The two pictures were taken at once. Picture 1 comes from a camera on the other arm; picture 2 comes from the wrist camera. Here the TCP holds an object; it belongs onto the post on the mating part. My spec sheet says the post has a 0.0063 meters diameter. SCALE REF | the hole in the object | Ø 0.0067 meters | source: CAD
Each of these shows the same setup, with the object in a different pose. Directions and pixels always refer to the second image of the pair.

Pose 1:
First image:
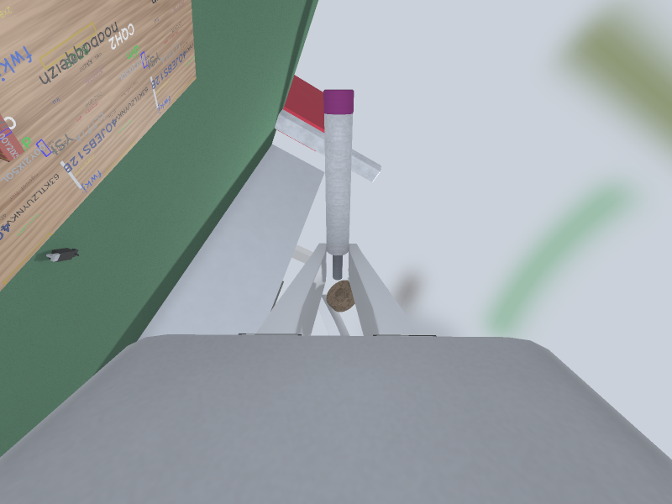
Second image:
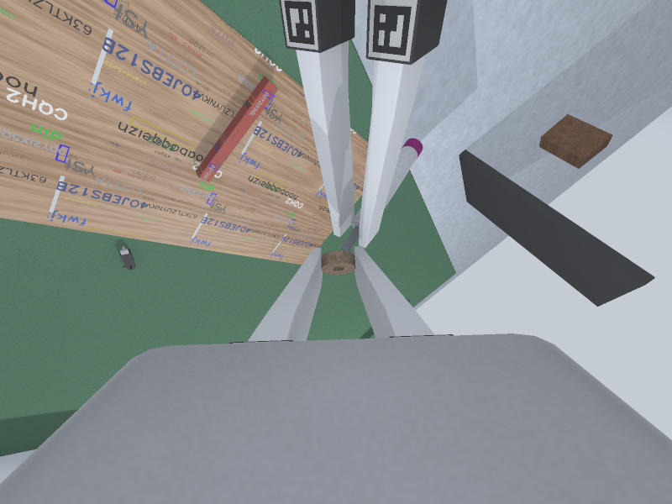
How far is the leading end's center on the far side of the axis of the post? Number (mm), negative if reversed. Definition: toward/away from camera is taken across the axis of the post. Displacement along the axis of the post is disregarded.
-5.6

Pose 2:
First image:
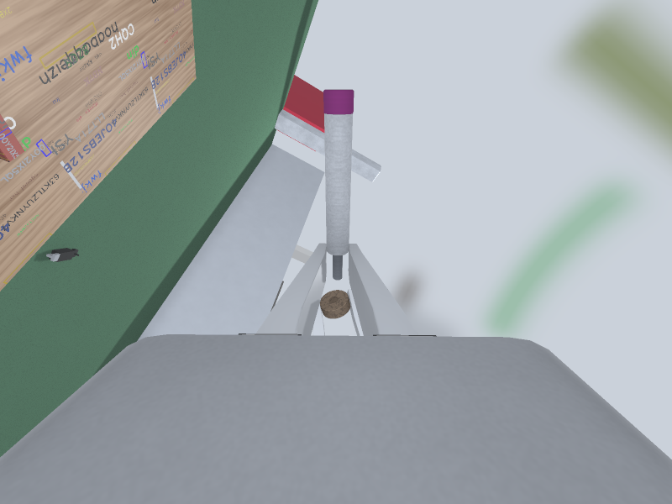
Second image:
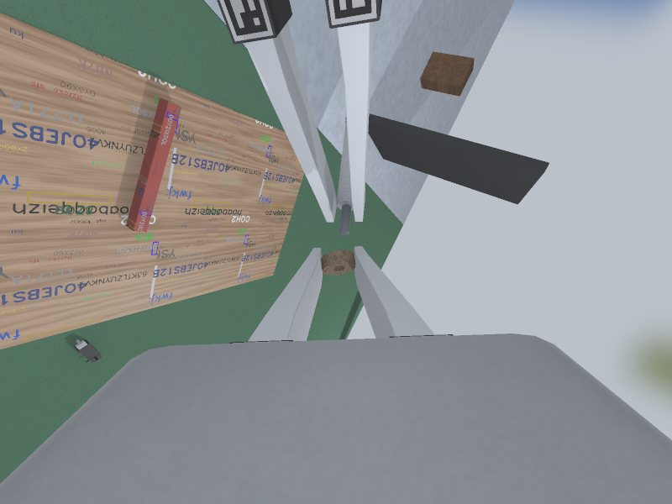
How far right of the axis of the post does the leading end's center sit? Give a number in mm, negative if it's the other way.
-2.9
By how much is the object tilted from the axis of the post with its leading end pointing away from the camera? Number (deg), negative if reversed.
1.5
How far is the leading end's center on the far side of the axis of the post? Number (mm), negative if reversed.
-1.1

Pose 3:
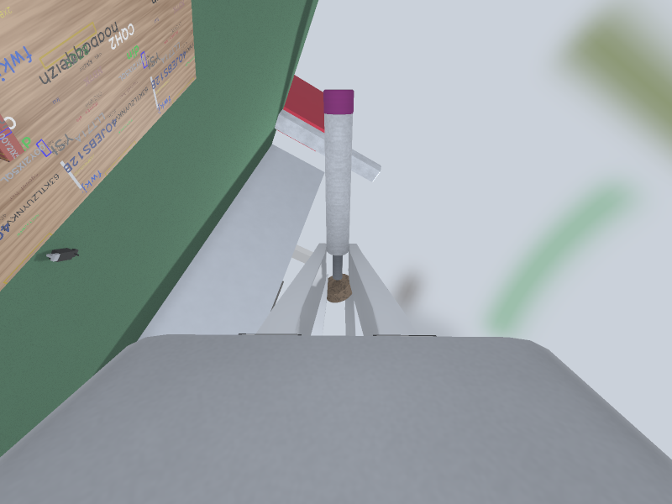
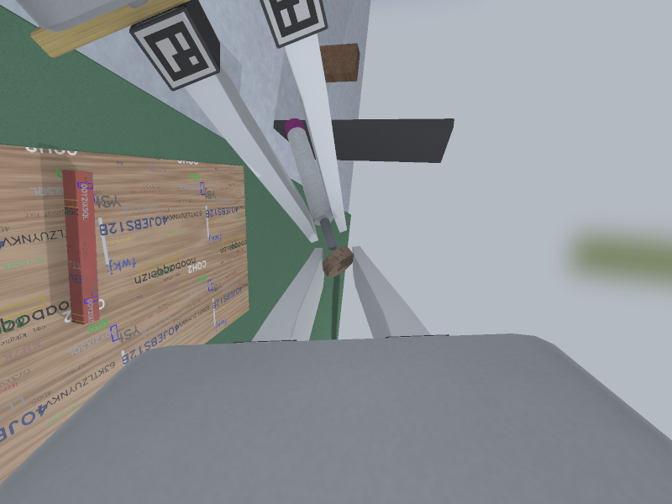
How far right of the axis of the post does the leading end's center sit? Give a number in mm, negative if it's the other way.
-1.0
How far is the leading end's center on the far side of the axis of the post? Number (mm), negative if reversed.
1.3

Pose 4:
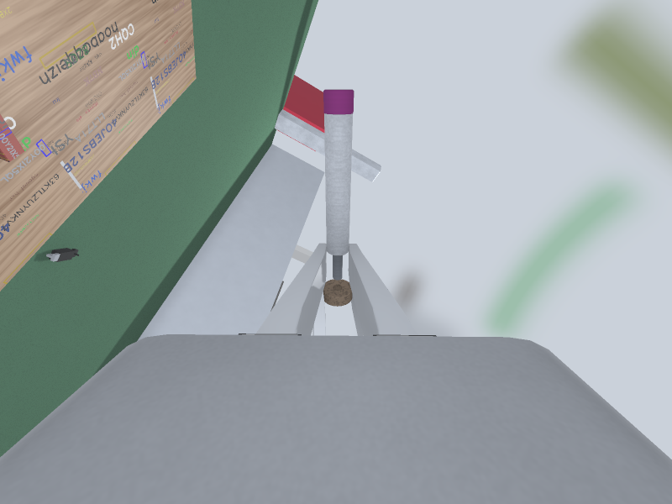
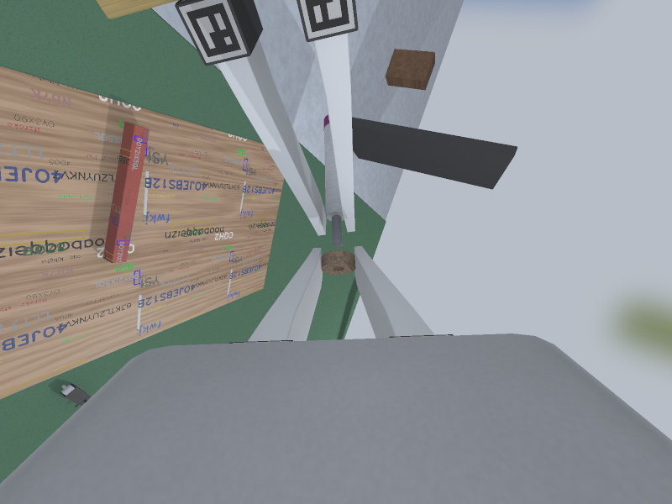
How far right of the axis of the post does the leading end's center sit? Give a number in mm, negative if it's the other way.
0.0
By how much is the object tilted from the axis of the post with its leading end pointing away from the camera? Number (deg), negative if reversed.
0.0
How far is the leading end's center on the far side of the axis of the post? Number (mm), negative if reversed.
0.0
